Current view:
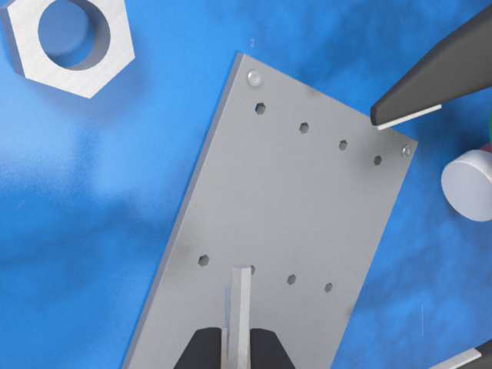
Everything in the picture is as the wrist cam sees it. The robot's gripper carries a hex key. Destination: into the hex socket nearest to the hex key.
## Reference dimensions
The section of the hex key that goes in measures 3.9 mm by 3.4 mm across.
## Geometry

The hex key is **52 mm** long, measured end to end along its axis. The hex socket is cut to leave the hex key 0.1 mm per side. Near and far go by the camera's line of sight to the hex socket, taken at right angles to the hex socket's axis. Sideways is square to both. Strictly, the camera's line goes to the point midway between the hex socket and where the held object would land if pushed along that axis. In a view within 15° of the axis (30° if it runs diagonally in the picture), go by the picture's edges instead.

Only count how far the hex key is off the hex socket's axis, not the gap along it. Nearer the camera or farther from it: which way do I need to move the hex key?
Farther from it.
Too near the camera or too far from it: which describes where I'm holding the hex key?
Too near the camera.
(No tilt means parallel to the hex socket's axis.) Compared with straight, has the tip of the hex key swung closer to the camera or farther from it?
farther
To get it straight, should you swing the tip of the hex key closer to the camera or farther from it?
closer
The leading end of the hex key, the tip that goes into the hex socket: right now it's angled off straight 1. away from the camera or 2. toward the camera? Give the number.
1
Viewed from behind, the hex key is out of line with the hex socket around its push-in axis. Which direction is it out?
Counterclockwise
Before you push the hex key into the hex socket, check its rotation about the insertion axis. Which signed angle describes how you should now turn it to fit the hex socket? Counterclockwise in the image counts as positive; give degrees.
-18°
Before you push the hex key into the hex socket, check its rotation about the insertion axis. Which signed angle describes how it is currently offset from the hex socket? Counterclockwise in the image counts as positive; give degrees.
+18°
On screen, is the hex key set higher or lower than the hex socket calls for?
lower
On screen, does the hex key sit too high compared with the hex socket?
No
